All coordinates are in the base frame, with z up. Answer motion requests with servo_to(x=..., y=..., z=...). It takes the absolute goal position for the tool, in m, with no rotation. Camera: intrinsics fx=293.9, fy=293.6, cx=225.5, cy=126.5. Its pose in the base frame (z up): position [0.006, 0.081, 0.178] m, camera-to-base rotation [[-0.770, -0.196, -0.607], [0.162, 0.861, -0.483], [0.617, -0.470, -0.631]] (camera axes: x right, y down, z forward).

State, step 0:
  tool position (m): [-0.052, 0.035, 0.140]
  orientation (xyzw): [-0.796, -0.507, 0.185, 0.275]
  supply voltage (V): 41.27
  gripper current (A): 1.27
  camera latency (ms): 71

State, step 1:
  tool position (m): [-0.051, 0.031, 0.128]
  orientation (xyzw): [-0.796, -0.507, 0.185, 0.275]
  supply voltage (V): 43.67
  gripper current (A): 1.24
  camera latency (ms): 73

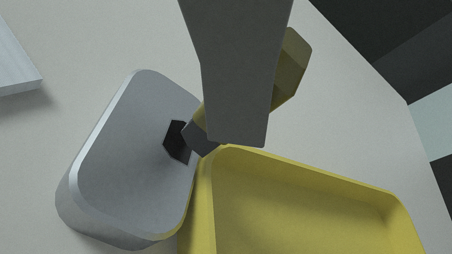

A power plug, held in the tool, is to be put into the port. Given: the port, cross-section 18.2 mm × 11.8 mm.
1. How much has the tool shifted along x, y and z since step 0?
[0.001, -0.004, -0.012]
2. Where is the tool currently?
[-0.051, 0.031, 0.128]
